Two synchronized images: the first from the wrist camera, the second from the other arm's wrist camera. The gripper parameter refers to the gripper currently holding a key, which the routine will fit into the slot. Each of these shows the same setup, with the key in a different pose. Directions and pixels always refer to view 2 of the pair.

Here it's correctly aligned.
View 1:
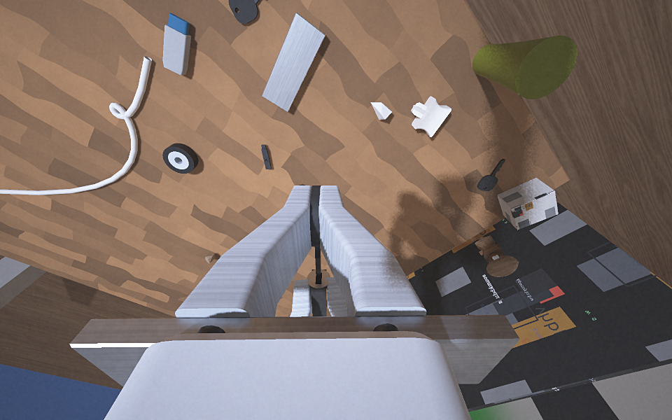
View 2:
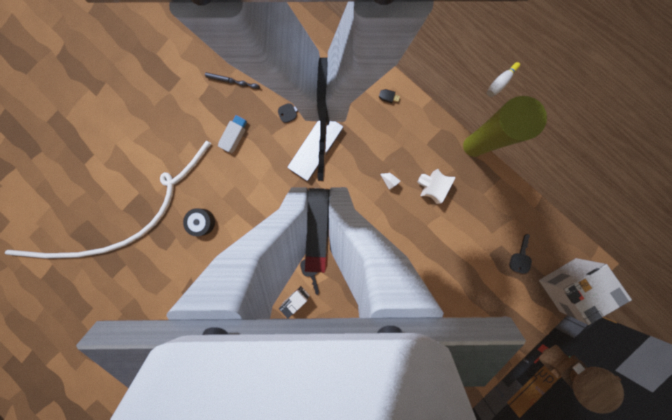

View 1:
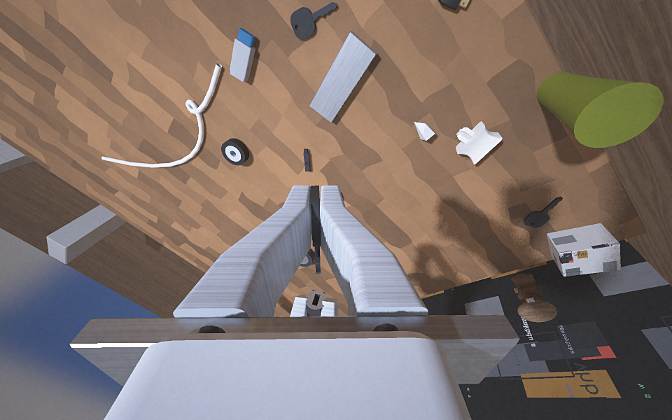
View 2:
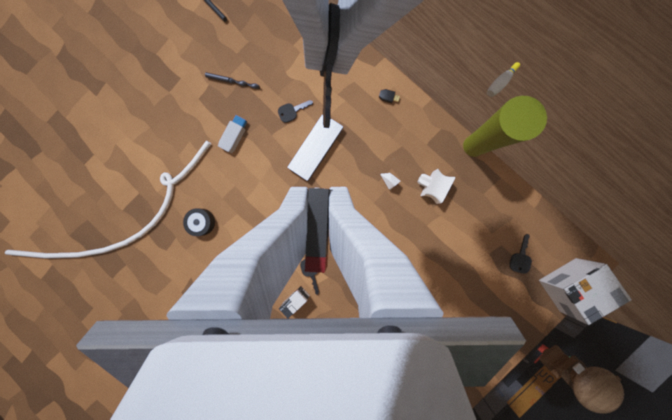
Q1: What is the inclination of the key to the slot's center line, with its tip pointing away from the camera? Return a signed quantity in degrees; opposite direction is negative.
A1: -1.4

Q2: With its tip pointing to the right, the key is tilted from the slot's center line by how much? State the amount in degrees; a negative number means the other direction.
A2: +1.2

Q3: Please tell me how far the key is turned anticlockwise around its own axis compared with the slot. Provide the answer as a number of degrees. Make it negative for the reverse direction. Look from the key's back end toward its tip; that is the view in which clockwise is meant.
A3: +17.7

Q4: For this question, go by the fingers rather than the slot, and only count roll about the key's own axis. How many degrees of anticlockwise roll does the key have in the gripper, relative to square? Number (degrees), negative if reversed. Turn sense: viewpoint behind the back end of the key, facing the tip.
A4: +3.6

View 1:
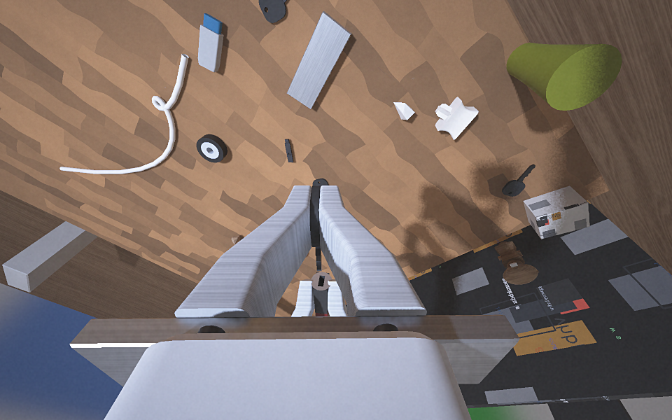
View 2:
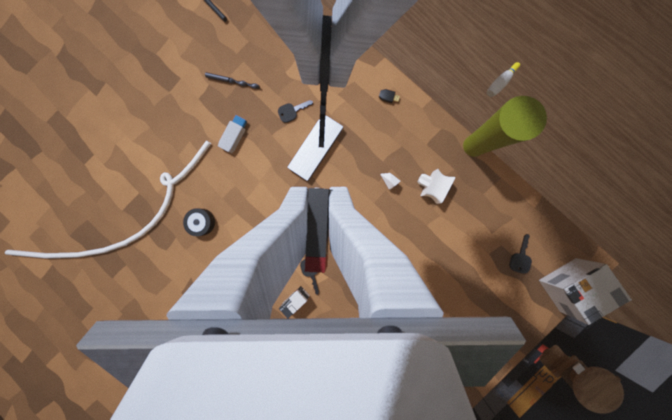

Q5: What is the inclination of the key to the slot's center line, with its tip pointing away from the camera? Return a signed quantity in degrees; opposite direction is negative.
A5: 0.0

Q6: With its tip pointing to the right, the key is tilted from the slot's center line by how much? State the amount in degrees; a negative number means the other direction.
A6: 0.0

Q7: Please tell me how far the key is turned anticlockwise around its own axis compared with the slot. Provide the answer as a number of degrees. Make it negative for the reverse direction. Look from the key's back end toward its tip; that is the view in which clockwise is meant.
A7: +7.0

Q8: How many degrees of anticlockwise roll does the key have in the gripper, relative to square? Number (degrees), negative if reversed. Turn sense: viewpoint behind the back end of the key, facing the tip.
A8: 0.0
